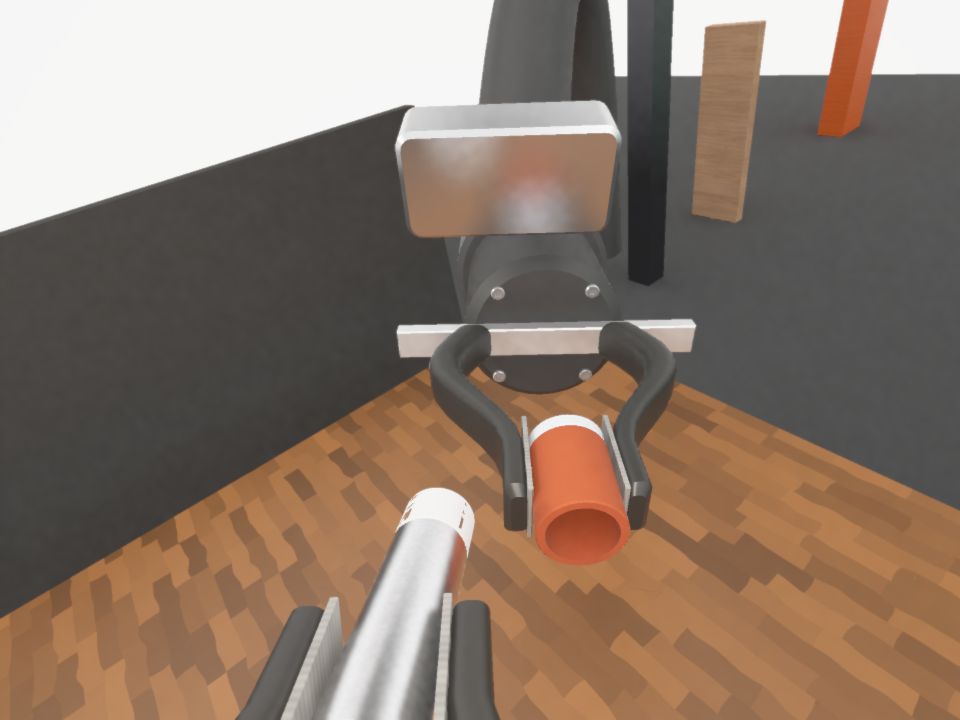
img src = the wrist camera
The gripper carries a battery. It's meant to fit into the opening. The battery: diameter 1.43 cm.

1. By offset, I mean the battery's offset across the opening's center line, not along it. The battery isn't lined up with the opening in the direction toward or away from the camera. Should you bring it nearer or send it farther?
Farther

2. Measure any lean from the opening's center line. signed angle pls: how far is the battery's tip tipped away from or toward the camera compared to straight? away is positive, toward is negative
+14°

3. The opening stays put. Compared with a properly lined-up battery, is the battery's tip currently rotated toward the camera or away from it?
The tip is rotated 14° away from the camera.

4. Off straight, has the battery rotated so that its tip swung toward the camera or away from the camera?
Away from the camera

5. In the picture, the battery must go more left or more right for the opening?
More right

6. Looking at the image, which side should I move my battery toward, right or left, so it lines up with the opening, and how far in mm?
Right, 29.9 mm

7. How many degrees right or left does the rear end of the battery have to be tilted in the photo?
5° right.

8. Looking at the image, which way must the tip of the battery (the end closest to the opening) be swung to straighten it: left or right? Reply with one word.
left

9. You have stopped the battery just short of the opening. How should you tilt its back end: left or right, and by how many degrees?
Right, 5°
